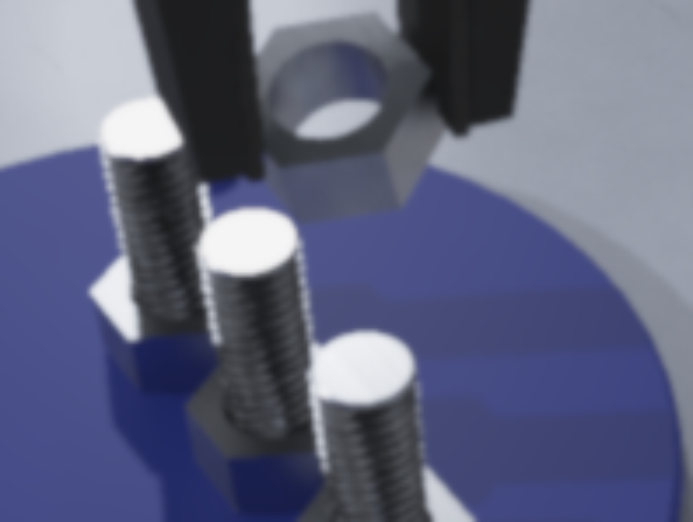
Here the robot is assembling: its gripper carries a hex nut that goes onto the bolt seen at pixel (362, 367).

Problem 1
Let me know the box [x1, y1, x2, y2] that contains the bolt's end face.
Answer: [311, 332, 413, 403]
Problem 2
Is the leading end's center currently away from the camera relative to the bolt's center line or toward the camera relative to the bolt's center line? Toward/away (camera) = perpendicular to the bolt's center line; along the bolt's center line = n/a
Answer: away
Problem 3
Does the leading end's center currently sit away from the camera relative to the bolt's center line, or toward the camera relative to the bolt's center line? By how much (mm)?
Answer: 11.0 mm away
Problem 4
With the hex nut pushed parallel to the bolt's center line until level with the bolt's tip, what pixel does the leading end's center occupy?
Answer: (363, 288)
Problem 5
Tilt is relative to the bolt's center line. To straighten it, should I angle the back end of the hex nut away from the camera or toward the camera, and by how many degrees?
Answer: Away from the camera, 12.7 degrees
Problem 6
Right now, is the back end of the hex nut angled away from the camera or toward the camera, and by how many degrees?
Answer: Toward the camera, 12.7 degrees
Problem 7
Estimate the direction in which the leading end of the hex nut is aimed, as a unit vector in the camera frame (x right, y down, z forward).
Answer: [0.16, 0.49, 0.86]
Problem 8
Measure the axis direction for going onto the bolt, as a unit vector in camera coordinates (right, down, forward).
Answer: [0.05, 0.69, 0.73]
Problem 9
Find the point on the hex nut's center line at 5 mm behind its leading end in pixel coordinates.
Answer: (336, 113)
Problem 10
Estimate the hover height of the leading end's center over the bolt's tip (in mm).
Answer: 17.0
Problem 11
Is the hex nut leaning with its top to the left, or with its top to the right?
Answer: Top to the left
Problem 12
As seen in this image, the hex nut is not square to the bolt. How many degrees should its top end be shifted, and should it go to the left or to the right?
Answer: 7.8 degrees, to the right
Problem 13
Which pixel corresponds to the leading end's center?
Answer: (347, 147)
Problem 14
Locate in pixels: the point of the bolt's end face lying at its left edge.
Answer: (311, 373)
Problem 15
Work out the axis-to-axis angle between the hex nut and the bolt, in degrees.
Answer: 14.9
